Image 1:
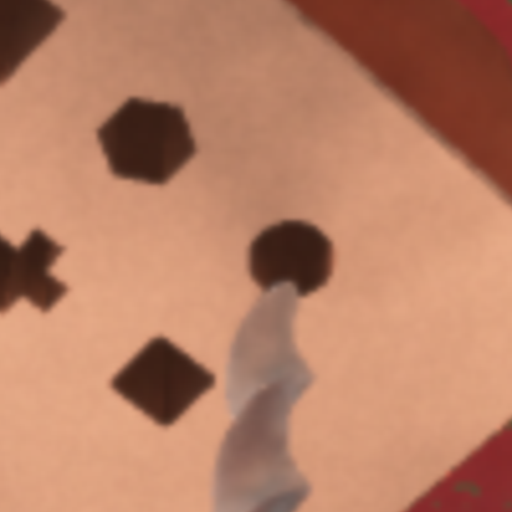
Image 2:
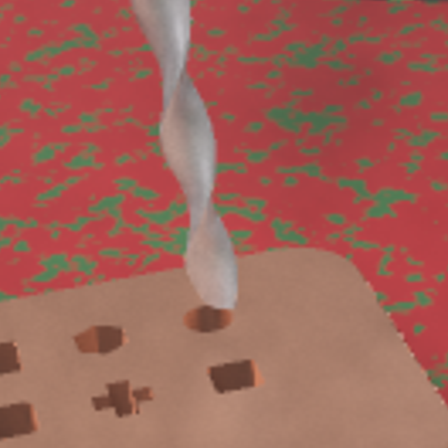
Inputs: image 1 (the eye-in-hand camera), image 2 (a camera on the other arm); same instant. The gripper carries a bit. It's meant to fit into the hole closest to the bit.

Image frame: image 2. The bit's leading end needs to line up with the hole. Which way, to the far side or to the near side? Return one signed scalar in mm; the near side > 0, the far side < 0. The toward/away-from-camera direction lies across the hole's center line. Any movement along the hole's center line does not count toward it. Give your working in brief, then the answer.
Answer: Image 2: leading end at (217, 300), hole at (207, 318)
Image 1: leading end at (275, 318), hole at (291, 259)
Let g be the gap along the axis, d the offset away from image 2's camera, and s the offset to the right in image 2
s ≈ 1.6 mm
In image 2 it looks 2.3 mm out along the axis: 0.86 g + 0.51 d = 2.3
In image 1 it looks -1.6 mm across the axis (right is positive): 0.85 d + 0.52 s = -1.6
Solving: g = 4.4 mm, d = -2.9 mm
So: -2.9
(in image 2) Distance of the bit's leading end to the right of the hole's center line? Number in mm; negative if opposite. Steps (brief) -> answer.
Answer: Leading end at (217, 300), hole at (207, 318)
Gap along the axis ≈ 4.3 mm
Pushed straight in, it lands at (220, 328)
Its miss has a component of 11.7 px right
Scale that way ≈ 7.23 px/mm
Offset = 11.7 / 7.23 = 1.6 mm
So: 1.6
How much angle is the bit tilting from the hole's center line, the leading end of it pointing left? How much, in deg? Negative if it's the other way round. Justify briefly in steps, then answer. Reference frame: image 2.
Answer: Leading end at (217, 300)
30 mm back along its center line: (175, 80)
If it were straight, that would be at (198, 76)
The difference has a component of 23.1 px left
At about 8.23 px/mm, that's 23.1 / 8.23 = 2.8 mm
Its rear end leans asin(2.8 / 30) = 5° that way, so its leading end points right
So: -5
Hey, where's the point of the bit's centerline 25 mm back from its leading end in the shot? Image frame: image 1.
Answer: (263, 472)
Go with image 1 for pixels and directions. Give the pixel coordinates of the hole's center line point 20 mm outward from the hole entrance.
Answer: (300, 388)
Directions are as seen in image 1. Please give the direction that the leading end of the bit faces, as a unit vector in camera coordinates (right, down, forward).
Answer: [0.04, -0.58, 0.82]
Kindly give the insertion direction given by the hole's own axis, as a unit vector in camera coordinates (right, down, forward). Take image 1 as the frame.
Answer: [-0.02, -0.63, 0.77]
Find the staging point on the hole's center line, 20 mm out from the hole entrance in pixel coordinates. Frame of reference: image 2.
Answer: (194, 180)
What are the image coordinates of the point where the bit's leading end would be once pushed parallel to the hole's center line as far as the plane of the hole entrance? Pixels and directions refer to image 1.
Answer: (274, 292)
